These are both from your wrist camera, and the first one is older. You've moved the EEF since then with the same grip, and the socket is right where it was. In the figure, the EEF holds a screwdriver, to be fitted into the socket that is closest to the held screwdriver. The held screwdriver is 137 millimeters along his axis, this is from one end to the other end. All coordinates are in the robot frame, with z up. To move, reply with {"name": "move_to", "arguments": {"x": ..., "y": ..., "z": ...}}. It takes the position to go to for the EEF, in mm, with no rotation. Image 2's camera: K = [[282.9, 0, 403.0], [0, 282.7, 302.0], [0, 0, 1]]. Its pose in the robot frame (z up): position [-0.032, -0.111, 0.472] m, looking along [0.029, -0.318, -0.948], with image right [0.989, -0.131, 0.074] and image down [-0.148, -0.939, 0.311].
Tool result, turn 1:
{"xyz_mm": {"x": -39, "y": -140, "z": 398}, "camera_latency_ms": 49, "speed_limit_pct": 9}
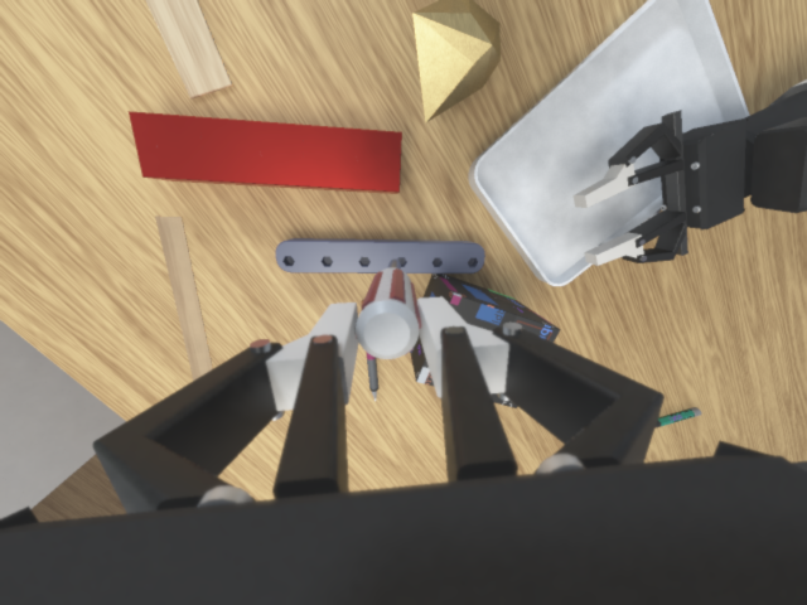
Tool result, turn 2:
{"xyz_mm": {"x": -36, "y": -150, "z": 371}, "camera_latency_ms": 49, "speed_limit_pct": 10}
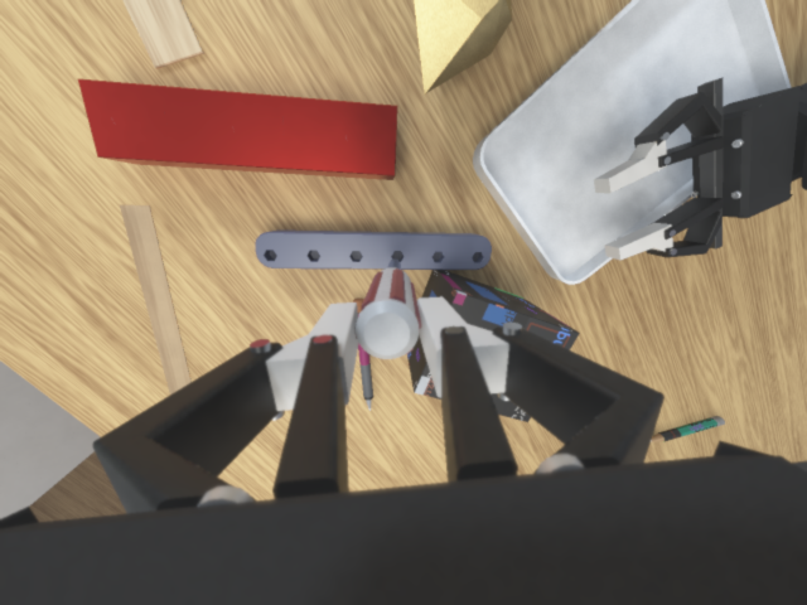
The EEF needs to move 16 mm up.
{"name": "move_to", "arguments": {"x": -36, "y": -150, "z": 387}}
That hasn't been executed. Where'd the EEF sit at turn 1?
{"x": -39, "y": -140, "z": 398}
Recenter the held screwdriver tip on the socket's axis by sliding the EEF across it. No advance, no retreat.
{"name": "move_to", "arguments": {"x": -32, "y": -147, "z": 371}}
